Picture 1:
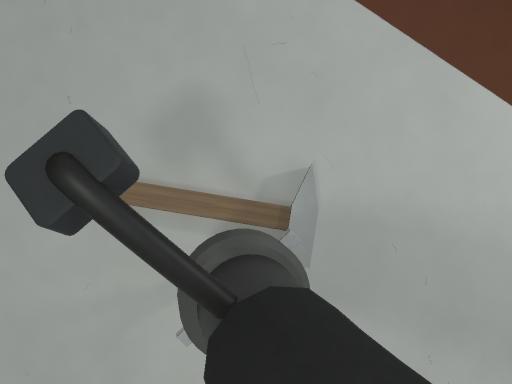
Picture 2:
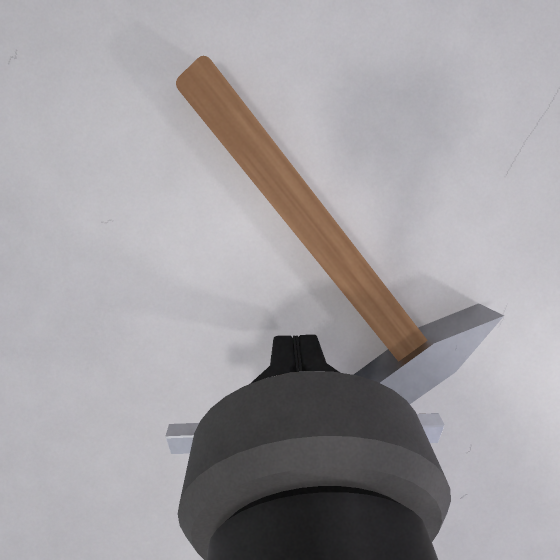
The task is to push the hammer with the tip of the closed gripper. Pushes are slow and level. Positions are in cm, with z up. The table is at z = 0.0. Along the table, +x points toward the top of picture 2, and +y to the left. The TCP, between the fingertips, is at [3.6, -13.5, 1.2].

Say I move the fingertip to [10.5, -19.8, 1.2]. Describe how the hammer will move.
It slides, and turns clockwise by about 50° (seen from above).
